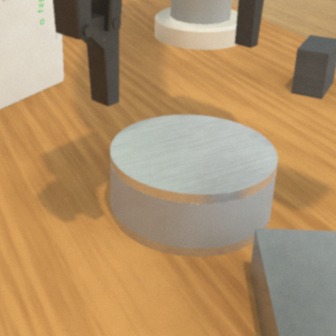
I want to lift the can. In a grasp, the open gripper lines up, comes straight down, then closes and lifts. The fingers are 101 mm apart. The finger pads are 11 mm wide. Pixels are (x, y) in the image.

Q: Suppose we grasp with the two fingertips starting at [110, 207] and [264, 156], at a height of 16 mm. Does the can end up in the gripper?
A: Yes.
